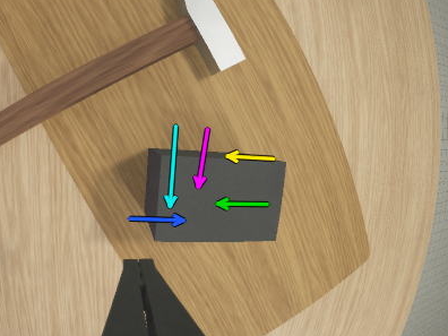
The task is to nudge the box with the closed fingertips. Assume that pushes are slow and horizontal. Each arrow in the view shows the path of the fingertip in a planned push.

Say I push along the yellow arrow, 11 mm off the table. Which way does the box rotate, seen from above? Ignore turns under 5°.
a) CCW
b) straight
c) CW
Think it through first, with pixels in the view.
The push goes from (273, 158) to (227, 156).
In the view, it goes mostly left.
The center of mass is at (207, 190). Projected to the push's height, it's at (198, 184).
The push's line passes above the center of mass.
Pushing left, above the center of mass, turns it counterclockwise.
Answer: a
